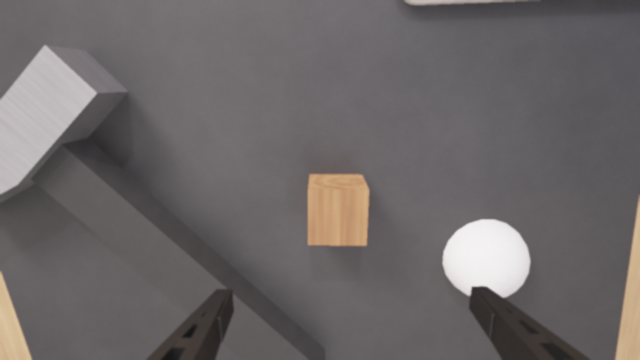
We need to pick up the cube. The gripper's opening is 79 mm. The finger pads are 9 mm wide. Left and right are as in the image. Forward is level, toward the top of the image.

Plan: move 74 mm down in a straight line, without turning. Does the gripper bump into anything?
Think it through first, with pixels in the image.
Path of the gripper's tip: [351, 298] to [339, 218]
Height above the table: 106 mm to 32 mm
Nothing is in the way.
Answer: No
